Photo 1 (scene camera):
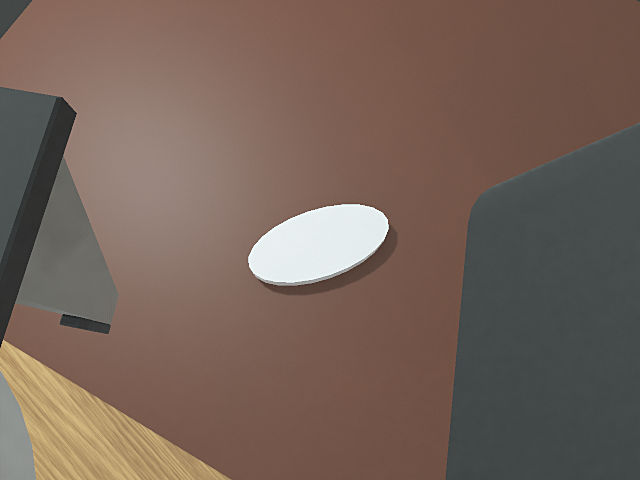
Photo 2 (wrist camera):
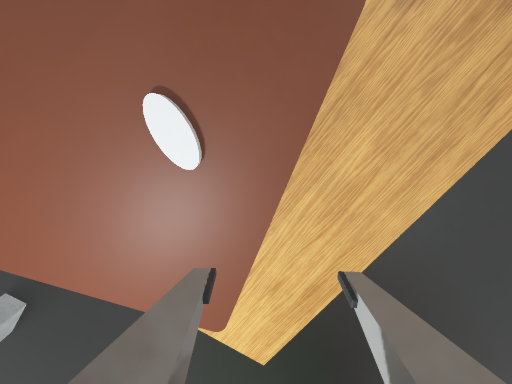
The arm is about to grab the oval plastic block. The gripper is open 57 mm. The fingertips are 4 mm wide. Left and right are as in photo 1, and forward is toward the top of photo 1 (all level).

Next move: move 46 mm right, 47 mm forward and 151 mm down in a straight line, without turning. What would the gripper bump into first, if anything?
Nothing
